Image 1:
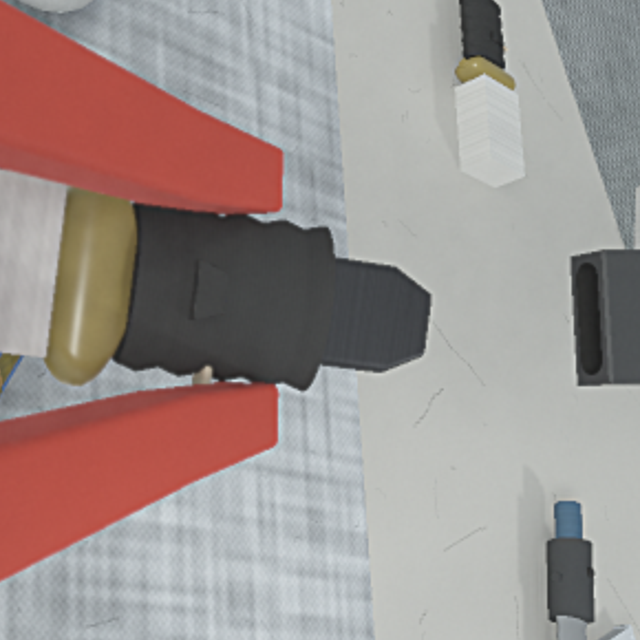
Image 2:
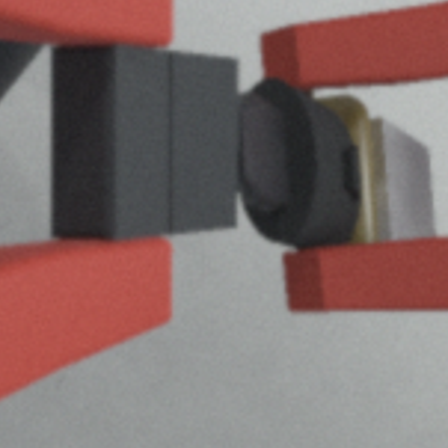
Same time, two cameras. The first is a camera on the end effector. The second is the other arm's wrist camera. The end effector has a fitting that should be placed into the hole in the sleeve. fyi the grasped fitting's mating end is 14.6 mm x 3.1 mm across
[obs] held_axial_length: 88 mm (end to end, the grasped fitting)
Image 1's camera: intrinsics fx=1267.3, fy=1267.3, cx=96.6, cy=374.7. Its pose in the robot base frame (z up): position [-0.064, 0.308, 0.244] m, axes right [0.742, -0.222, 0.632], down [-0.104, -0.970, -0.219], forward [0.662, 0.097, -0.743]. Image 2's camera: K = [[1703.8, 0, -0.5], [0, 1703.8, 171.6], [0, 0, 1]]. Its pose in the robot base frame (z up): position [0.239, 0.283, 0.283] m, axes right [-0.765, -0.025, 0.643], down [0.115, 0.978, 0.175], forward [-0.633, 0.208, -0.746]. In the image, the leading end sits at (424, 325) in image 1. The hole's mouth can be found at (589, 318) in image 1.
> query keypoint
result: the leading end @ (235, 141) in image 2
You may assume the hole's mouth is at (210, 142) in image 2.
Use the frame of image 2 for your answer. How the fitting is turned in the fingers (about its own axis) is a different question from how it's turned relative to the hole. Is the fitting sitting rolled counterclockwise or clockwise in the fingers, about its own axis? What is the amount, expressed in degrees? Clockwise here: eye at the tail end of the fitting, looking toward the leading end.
0°
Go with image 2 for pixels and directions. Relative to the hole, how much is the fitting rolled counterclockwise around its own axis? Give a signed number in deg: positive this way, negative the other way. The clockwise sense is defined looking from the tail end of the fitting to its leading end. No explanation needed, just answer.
-7
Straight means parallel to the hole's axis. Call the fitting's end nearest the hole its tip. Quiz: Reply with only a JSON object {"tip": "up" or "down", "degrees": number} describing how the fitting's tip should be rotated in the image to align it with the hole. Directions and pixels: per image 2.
{"tip": "down", "degrees": 8}
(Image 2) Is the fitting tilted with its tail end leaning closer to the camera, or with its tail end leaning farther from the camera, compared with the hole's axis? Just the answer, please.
Farther
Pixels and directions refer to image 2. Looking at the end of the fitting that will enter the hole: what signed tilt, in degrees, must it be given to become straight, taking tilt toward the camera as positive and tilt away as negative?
-4°
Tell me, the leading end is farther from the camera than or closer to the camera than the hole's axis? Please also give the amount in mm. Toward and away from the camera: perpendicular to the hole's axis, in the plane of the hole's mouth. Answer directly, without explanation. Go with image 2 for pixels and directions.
6.2 mm farther
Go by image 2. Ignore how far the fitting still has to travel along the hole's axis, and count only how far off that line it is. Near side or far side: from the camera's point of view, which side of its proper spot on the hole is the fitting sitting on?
Far side
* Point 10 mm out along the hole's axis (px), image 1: (530, 319)
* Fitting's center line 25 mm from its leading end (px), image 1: (256, 300)
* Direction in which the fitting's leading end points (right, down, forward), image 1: [0.95, 0.11, 0.28]
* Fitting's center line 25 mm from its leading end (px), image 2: (292, 167)
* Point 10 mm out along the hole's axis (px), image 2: (244, 143)
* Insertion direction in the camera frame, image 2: [-0.50, 0.01, -0.87]
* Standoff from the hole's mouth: 22.6 mm
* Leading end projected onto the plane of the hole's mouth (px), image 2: (158, 141)
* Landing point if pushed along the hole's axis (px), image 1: (558, 324)
